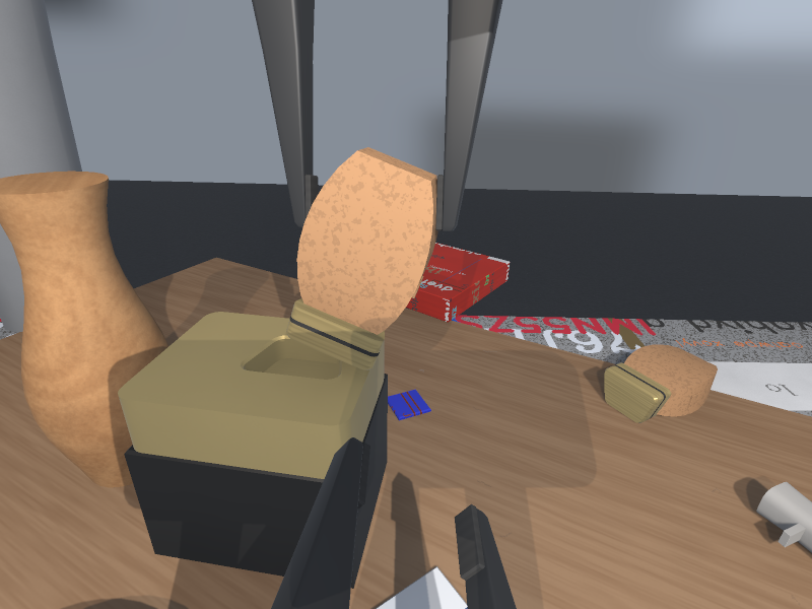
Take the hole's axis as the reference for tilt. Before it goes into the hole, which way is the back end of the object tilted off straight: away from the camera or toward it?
The back end is tilted 4.5° toward the camera.
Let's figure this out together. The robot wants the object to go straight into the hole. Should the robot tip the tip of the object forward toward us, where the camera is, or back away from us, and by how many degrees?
Forward toward us, 4.5 degrees.
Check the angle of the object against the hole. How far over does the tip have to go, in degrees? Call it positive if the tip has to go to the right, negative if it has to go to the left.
+18.1°
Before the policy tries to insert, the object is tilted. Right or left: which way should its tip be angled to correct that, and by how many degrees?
Right, 18.1 degrees
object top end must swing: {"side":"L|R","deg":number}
{"side":"L","deg":18.1}
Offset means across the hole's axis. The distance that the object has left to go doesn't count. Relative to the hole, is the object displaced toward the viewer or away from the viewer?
Toward the viewer
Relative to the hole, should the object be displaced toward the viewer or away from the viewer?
Away from the viewer
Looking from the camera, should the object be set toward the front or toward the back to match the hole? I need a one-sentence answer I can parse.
It should be set toward the back.
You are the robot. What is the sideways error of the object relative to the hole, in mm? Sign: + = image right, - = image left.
+14 mm
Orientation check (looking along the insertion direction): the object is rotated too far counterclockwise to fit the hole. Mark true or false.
False
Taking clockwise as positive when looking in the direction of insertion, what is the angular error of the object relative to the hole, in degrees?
2.4°
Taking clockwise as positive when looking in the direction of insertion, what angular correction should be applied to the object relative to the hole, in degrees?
-2.4°
